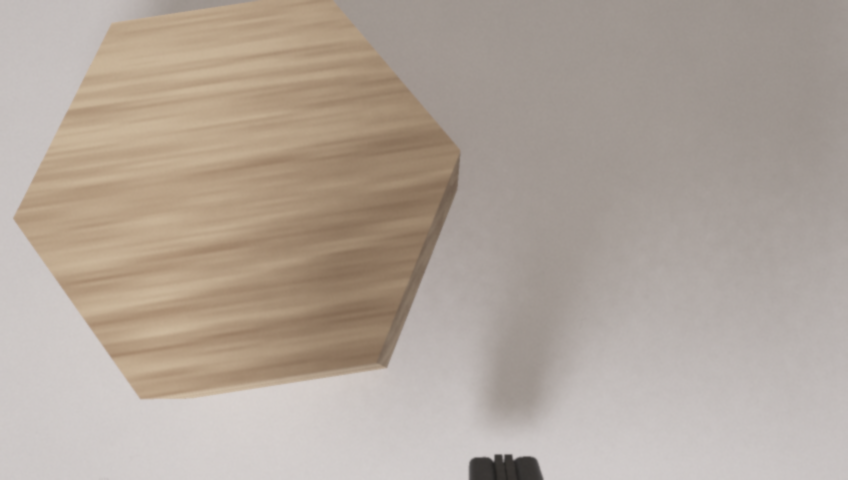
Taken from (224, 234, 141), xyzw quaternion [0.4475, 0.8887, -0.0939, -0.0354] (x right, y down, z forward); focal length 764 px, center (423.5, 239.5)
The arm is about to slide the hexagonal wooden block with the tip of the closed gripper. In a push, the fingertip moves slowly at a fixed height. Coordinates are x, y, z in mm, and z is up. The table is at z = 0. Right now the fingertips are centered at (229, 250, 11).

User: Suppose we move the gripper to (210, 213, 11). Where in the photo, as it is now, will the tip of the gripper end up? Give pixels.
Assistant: (392, 256)

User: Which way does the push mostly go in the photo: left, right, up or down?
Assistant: up

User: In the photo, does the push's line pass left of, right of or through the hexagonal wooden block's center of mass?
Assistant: Right of it

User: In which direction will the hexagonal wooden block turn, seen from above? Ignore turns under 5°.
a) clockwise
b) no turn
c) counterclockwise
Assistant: c

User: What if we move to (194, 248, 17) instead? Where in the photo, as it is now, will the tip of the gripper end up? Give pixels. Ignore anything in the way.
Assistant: (622, 295)
